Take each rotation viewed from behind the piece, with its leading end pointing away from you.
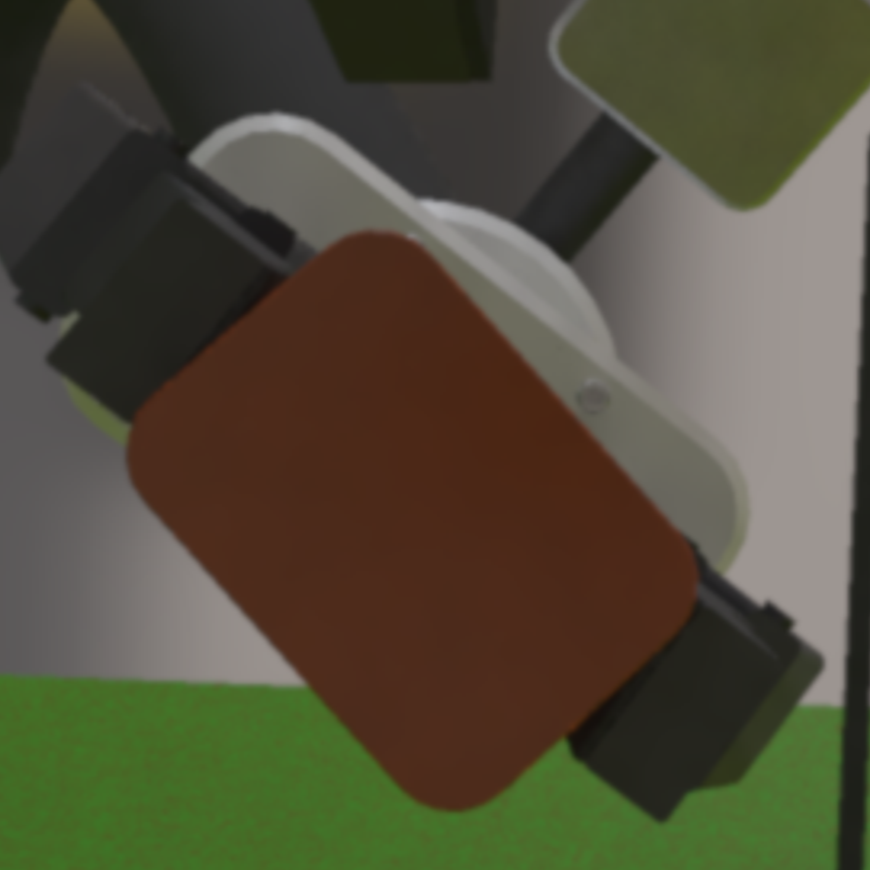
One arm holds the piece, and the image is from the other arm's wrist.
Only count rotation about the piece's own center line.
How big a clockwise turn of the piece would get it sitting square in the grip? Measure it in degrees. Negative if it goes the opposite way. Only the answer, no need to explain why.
10
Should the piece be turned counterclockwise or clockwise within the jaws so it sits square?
Clockwise
